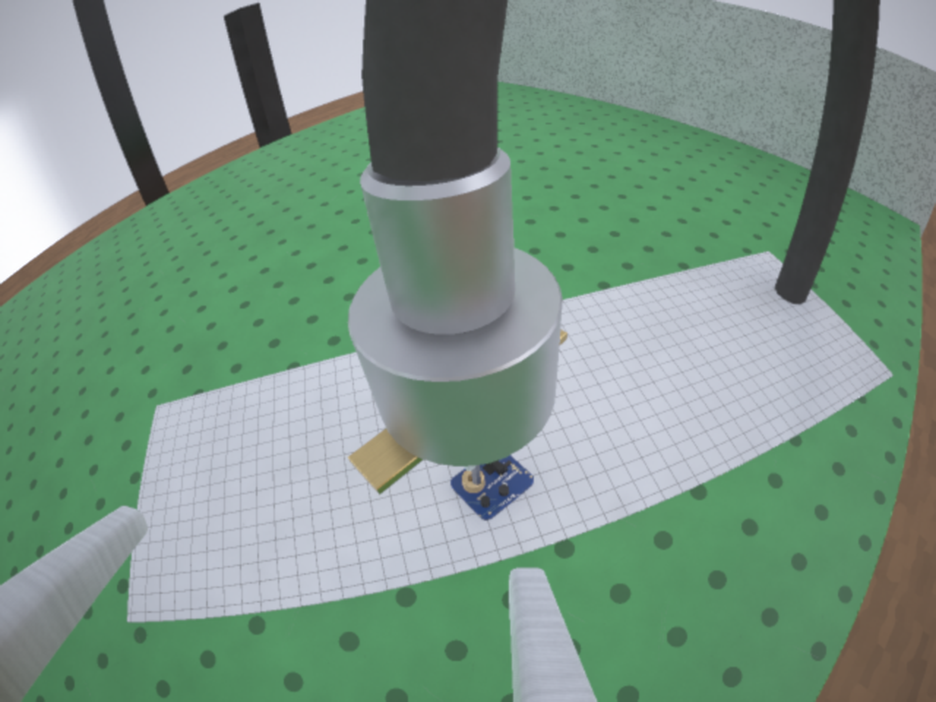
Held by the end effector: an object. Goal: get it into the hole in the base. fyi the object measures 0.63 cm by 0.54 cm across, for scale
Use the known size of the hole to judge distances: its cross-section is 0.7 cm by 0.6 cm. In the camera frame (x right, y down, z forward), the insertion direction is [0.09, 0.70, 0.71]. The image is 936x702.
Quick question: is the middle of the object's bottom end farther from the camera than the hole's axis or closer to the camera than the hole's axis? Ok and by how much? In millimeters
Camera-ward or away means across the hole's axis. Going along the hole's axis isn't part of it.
4 mm closer
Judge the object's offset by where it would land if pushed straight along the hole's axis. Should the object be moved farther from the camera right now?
Yes
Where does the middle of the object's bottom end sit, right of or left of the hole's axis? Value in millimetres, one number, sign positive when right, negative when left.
+2
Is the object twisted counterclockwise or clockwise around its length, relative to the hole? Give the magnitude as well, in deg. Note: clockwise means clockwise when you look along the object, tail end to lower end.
Can't tell exactly from this view: probably between 19 degrees clockwise and 22 degrees counterclockwise. A closer look or another angle would help.
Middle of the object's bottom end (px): [476, 481]
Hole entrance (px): [472, 477]
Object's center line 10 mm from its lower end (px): [476, 474]
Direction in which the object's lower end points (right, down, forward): [0.06, 0.70, 0.72]
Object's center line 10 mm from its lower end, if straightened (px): [475, 474]
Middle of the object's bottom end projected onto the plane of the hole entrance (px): [477, 481]
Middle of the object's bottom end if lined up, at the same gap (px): [472, 477]
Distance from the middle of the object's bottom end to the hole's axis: 4 mm
